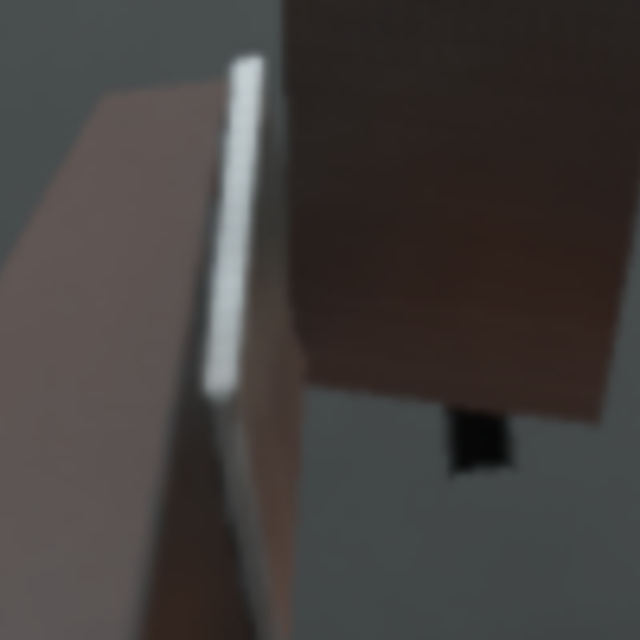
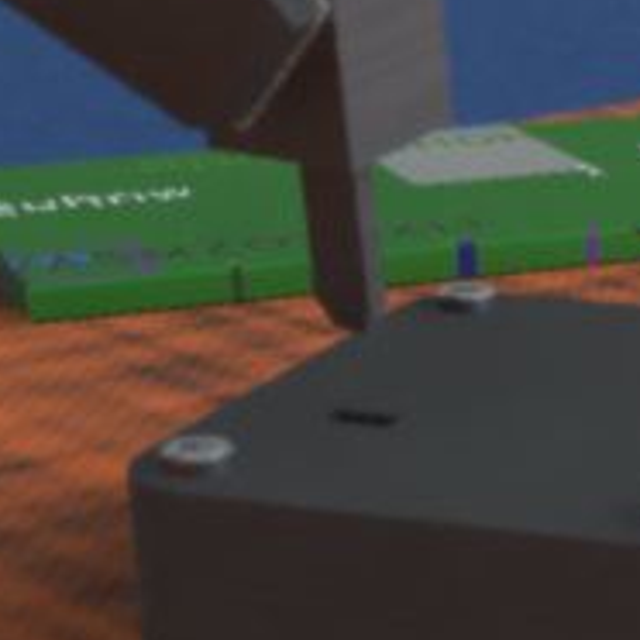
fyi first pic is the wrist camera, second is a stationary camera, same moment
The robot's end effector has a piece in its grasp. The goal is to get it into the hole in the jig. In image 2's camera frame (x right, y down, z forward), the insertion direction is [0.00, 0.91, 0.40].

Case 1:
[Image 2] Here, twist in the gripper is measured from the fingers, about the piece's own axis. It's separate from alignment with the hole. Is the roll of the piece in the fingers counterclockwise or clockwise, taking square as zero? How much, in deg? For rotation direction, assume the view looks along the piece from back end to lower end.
12.6° clockwise

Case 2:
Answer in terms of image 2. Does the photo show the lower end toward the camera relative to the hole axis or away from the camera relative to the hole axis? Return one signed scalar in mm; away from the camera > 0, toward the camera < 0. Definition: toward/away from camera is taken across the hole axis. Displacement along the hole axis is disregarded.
0.0

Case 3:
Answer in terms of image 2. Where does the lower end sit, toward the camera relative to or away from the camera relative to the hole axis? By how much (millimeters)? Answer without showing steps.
0.0 mm

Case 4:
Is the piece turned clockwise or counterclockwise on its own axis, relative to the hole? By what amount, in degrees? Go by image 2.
12.6° clockwise

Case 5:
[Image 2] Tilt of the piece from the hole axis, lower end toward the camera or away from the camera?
away

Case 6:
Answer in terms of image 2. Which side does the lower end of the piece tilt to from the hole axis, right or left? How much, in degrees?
3.6° right
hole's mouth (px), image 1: [476, 410]
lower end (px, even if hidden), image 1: [458, 362]
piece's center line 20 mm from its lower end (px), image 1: [472, 194]
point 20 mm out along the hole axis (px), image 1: [421, 257]
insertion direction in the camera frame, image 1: [0.11, 0.38, 0.92]
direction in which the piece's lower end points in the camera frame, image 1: [-0.03, 0.39, 0.92]
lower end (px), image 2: [354, 328]
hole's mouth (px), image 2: [359, 417]
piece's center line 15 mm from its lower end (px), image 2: [330, 125]
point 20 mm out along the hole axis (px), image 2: [344, 142]
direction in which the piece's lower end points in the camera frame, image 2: [0.05, 0.86, 0.51]
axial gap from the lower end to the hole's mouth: 6.7 mm
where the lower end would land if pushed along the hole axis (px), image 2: [359, 417]
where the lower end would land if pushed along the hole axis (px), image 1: [476, 410]
